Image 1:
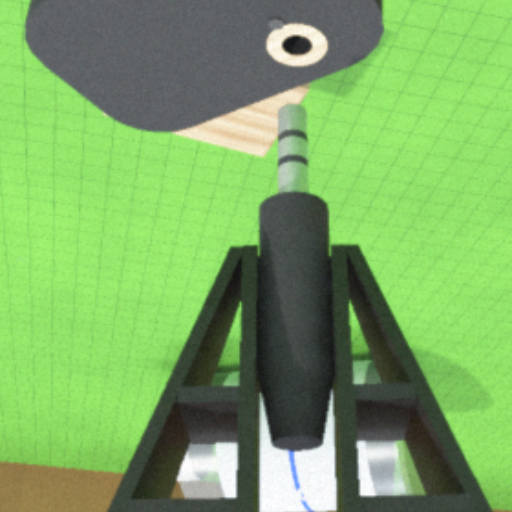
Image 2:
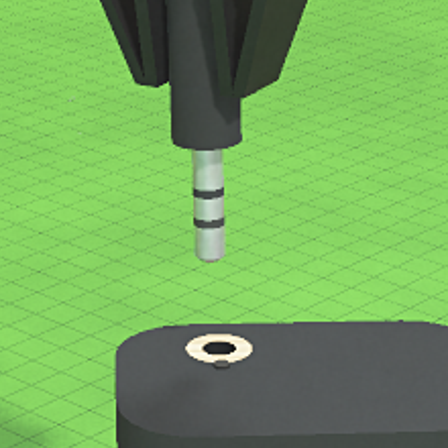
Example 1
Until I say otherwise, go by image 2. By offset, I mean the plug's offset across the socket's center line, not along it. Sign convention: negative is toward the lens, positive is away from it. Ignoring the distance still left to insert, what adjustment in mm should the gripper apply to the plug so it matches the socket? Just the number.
2.3

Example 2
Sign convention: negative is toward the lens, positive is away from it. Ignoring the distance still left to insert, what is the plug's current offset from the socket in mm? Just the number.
-2.3

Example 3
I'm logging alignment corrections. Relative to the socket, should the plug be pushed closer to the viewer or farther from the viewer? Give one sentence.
It should be pushed farther from the viewer.

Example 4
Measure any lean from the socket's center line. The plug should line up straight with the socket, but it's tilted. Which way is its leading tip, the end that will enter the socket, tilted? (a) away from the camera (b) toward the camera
b

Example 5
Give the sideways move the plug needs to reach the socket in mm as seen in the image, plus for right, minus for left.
+1.1 mm

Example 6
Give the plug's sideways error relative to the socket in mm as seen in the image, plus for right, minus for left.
-1.1 mm

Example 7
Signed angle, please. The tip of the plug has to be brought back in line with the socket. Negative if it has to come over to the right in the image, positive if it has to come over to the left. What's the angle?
2°
